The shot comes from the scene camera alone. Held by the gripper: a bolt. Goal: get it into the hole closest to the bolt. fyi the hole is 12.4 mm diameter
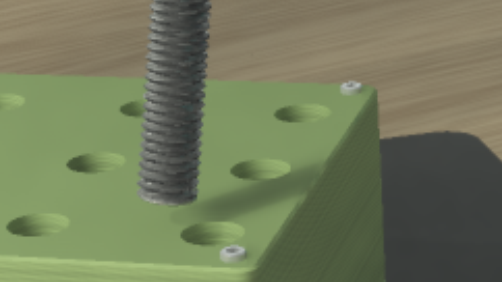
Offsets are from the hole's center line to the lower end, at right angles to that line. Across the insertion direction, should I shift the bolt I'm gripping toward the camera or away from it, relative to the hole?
I should shift it toward the camera.

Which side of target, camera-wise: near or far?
Far.

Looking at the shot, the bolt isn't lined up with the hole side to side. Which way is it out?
Left

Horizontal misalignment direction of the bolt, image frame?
left

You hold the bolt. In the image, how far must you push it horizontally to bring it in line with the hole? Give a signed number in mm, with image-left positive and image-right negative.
-8 mm

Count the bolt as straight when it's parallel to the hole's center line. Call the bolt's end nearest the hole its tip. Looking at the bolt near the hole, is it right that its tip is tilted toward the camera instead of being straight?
Yes

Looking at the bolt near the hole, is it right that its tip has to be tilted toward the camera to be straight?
No

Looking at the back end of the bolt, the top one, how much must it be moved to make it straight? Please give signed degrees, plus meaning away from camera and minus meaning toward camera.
-3°

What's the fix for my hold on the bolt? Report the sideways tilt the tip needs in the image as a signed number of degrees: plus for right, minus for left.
8°

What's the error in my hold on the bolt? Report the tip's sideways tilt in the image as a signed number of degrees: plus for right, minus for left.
-8°
